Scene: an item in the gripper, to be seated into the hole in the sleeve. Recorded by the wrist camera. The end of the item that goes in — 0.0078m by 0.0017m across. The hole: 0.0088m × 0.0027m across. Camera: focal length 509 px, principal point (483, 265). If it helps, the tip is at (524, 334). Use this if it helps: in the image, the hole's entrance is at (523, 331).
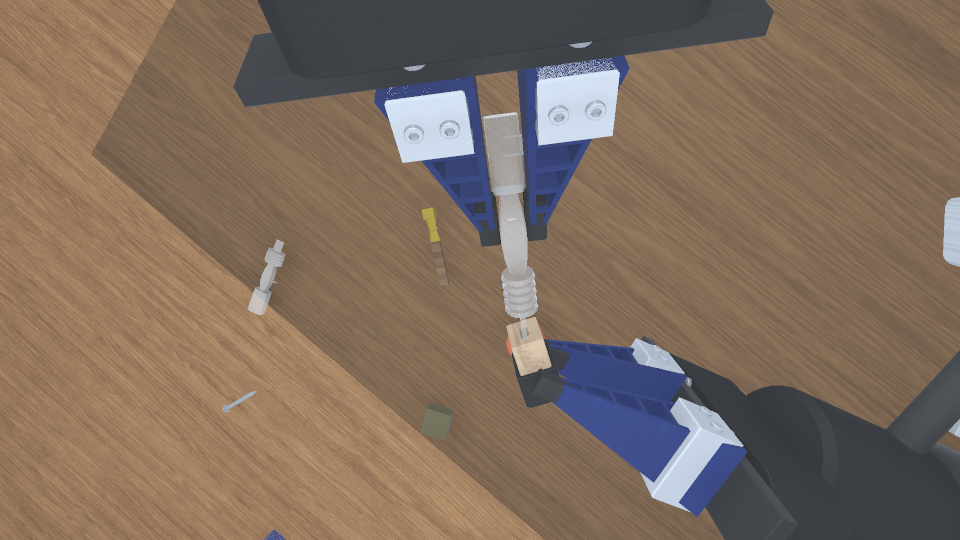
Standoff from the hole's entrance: 1 mm
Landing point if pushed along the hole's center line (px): (525, 337)

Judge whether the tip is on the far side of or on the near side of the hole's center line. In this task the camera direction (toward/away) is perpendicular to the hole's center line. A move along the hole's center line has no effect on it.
Near side

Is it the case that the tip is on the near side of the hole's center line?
Yes

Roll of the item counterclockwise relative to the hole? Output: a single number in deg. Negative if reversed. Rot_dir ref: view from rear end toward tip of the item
-3

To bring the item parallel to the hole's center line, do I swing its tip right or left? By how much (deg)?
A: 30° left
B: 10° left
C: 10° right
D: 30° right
C
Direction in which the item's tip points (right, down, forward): [0.13, 0.94, 0.33]
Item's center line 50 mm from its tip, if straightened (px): (479, 197)
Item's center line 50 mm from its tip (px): (508, 190)
